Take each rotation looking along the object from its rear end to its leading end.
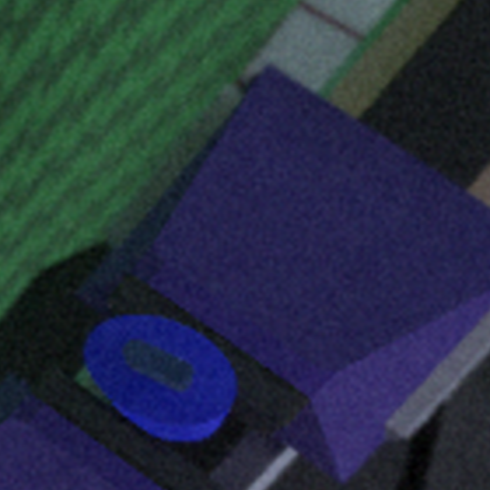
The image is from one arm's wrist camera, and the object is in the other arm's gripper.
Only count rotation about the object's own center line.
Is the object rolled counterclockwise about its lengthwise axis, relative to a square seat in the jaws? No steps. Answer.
No
